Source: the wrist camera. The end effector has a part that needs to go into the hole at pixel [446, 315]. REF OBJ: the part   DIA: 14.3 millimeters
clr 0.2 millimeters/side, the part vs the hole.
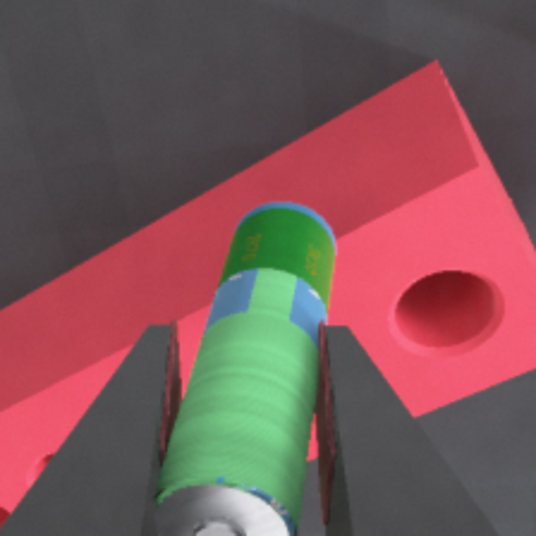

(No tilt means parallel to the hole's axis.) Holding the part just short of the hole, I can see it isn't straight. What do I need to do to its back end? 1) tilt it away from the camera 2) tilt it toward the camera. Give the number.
1

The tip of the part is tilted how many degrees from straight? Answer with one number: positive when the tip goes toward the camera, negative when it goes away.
-3.2°

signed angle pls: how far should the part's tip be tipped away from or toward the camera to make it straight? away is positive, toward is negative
-3.2°

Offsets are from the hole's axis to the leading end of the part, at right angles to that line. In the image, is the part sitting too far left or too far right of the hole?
Left

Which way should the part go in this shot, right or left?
It should go right.

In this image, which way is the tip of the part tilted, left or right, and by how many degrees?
Right, 8.1 degrees

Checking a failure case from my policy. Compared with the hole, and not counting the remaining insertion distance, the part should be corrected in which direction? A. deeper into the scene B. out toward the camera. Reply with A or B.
A

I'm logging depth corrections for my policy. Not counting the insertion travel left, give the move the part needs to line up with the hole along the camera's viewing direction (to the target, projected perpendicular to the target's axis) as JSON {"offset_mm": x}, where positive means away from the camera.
{"offset_mm": 18.9}
